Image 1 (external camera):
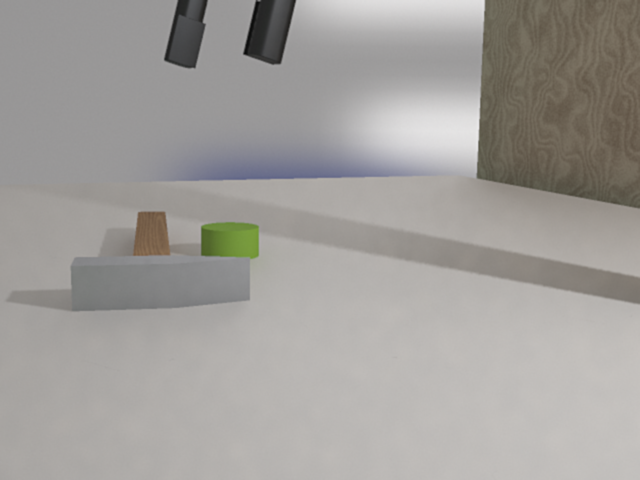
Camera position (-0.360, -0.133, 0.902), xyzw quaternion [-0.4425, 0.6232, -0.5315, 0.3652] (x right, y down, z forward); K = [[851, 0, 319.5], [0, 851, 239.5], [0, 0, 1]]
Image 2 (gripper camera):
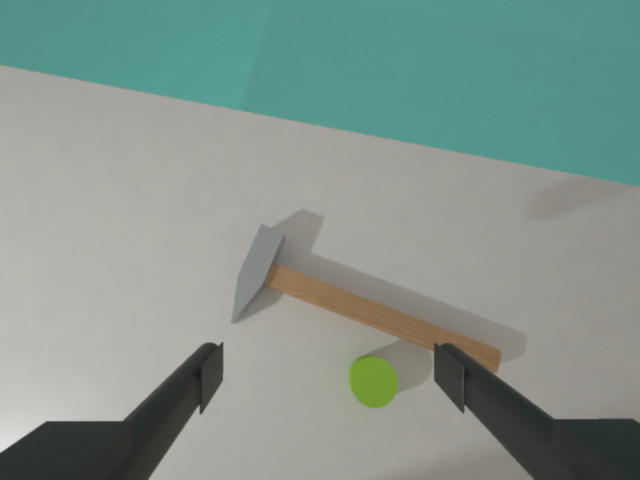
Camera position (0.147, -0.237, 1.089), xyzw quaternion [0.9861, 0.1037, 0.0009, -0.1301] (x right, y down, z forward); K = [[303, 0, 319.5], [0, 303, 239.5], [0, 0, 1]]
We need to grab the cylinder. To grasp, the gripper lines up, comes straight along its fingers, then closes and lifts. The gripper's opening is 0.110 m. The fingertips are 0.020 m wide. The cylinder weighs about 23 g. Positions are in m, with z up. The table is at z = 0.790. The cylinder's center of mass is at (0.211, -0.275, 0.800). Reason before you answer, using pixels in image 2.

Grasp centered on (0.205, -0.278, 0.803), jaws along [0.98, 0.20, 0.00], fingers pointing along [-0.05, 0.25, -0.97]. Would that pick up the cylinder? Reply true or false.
Open fingertips: (302, 381) and (427, 381)
Their height above the table: 0.013 m
Way in: clear.
The fingers overlap it by 0.010 m from their tips.
Width at the pads: 0.040 m
Once gripped, the pads press on it head-on.
Weight: about 23 g
Center of mass: (371, 379)
The pads can hold that.
Answer: true
